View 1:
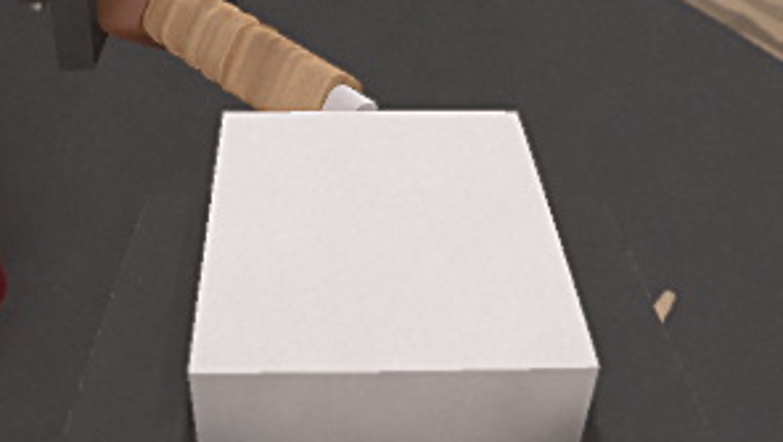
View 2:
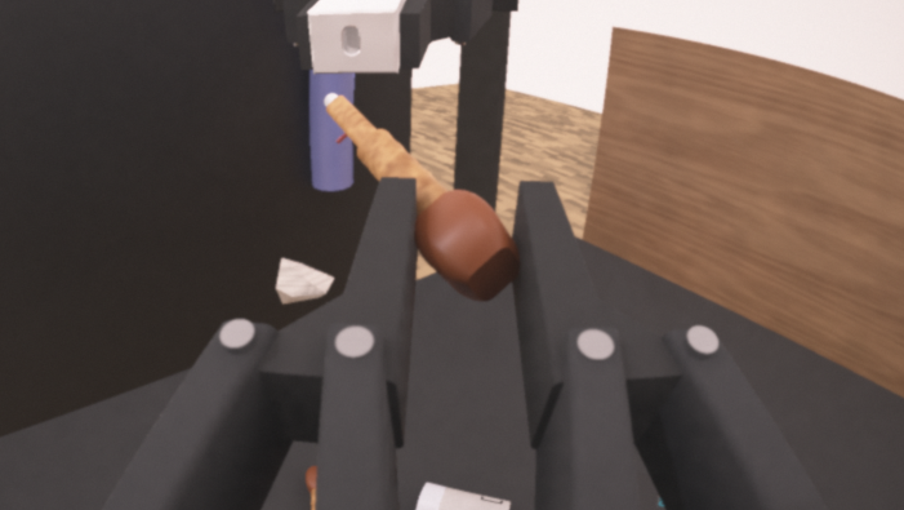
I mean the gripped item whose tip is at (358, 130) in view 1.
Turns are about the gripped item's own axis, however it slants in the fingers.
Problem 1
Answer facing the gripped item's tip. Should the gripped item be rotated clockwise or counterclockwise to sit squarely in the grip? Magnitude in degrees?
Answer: 30° counterclockwise
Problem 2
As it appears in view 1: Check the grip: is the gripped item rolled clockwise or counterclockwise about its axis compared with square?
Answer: clockwise
